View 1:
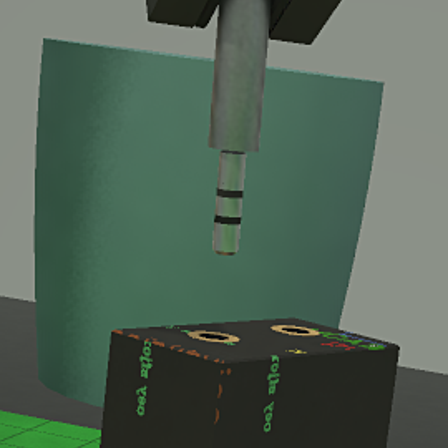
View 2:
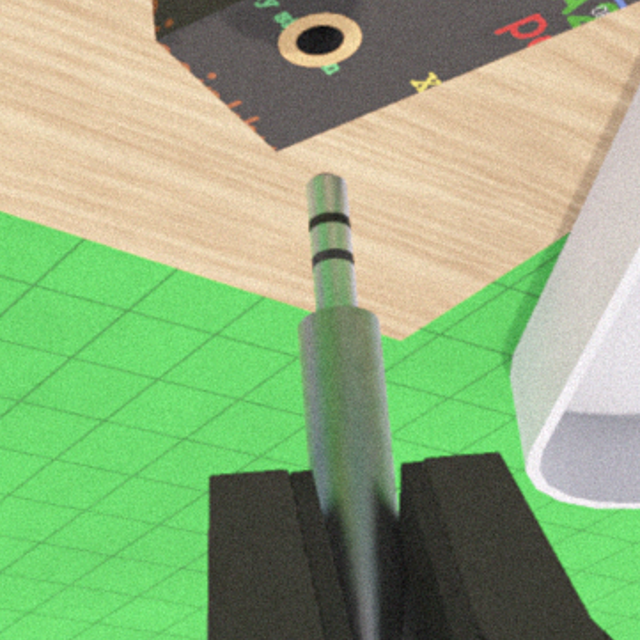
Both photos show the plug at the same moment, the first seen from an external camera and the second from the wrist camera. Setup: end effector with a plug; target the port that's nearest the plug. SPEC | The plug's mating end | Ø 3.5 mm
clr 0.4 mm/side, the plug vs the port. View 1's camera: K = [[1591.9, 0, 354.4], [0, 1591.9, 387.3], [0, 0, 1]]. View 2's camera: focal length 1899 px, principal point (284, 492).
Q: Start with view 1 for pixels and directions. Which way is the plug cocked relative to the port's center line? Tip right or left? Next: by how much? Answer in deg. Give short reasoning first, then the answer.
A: Tip at (224, 253)
30 mm back along its center line: (243, 24)
If it were straight, that would be at (250, 25)
The difference has a component of 7.3 px left
At about 7.74 px/mm, that's 7.3 / 7.74 = 0.9 mm
Its tail end leans asin(0.9 / 30) = 2° that way, so its tip points right
Answer: 2° right
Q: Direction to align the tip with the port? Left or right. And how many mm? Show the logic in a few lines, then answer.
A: Tip at (224, 253), port at (213, 336)
Gap along the axis ≈ 12.0 mm
Pushed straight in, it lands at (215, 341)
Its miss has a component of 1.9 px right
Scale that way ≈ 7.37 px/mm
Offset = 1.9 / 7.37 = 0.3 mm
Answer: 0.3 mm left
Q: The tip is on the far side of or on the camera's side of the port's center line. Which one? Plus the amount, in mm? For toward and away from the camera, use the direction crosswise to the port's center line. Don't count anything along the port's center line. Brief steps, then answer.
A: View 1: tip at (224, 253), port at (213, 336)
View 2: tip at (325, 180), port at (319, 40)
Let g be the gap along the axis, d the offset away from view 1's camera, and s the offset to the right in view 1
s ≈ 0.3 mm
In view 1 it looks 11.2 mm out along the axis: 0.98 g + 0.18 d = 11.2
In view 2 it looks 11.5 mm out along the axis: 0.79 g - 0.56 d + 0.24 s = 11.5
Solving: g = 12.1 mm, d = -3.4 mm
Answer: 3.4 mm to the camera's side
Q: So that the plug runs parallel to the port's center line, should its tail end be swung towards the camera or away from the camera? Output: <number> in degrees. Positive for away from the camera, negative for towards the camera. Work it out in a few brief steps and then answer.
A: If it were straight, the plug would be seen about 83° from end-on
It's seen about 82° from end-on
Its tail end leans 83 - 82 = 1° towards the camera, so its tip points away from the camera
Answer: 1
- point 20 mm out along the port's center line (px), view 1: (229, 191)
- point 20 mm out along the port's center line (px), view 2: (347, 239)
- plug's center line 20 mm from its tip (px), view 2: (344, 392)
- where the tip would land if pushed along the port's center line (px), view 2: (310, 64)
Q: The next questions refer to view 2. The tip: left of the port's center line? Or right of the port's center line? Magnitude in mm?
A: 1.1 mm left
